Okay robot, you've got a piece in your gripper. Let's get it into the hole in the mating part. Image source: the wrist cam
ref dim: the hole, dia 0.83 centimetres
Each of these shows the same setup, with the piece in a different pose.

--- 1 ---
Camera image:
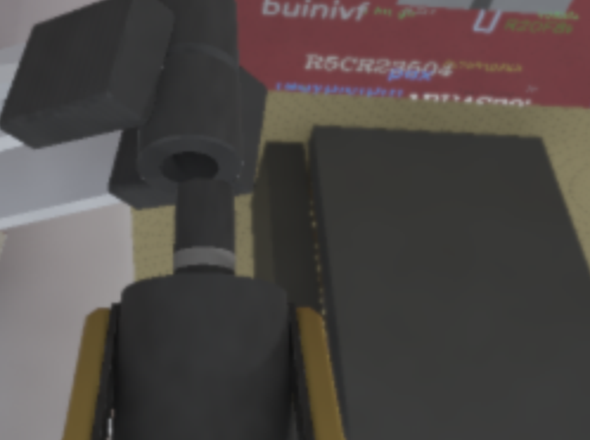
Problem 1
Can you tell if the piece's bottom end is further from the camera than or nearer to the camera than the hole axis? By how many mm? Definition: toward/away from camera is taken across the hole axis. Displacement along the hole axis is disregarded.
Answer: 2 mm nearer

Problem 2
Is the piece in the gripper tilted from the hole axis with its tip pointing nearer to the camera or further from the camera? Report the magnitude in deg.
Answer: 11° nearer

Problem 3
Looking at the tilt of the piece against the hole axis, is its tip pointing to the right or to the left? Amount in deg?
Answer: 1° right

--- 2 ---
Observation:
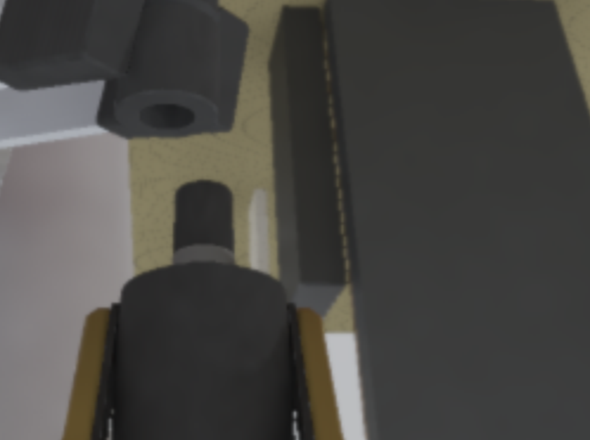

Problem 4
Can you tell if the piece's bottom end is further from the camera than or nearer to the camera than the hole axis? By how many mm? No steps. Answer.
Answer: 0 mm

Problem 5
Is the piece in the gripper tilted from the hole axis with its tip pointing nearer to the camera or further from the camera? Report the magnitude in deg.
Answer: 5° further

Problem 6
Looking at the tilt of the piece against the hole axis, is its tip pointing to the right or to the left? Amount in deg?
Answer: 0°

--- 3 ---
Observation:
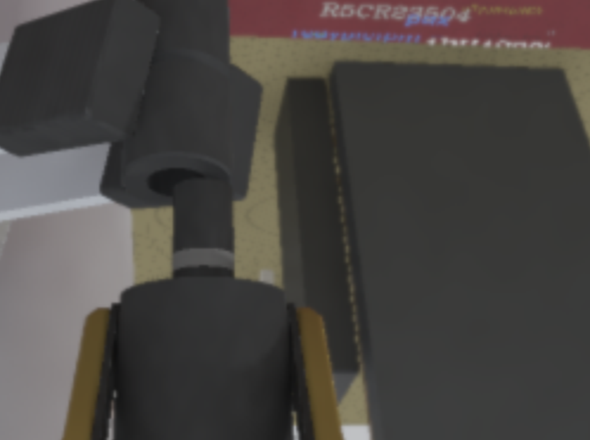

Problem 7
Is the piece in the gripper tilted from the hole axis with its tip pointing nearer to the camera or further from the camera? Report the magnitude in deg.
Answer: 8° nearer

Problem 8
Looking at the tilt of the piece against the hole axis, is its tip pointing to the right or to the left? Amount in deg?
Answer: 0°

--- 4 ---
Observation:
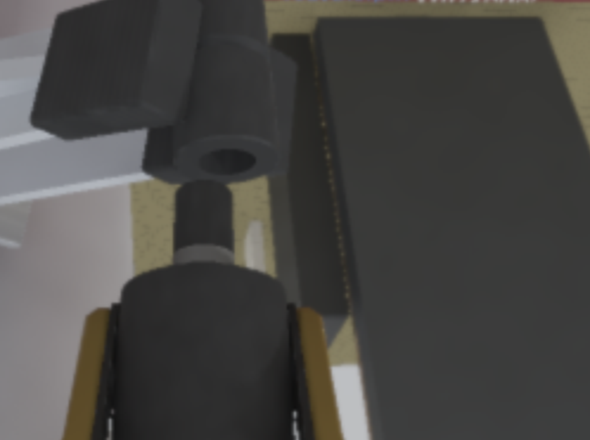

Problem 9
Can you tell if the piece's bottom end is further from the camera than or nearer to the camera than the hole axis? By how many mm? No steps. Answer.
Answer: 1 mm nearer

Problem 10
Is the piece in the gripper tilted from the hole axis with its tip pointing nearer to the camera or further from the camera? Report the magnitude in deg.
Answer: 3° further

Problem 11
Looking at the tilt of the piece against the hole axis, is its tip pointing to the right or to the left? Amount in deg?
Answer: 2° right

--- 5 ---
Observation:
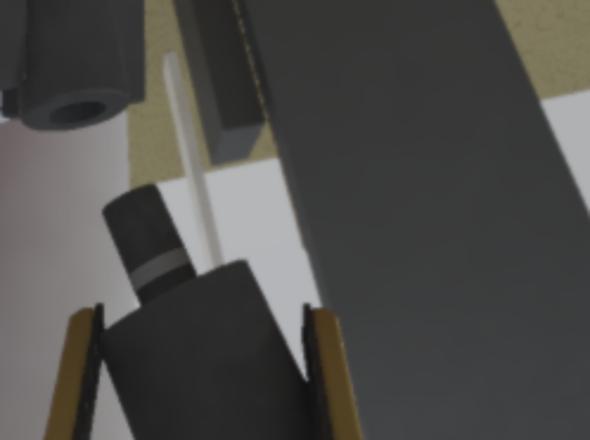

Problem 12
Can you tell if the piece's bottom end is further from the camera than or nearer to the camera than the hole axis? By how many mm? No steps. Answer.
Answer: 0 mm

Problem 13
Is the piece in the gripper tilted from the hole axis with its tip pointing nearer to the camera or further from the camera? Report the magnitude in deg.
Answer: 1° further

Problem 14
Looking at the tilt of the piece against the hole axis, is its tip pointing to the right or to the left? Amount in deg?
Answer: 13° left
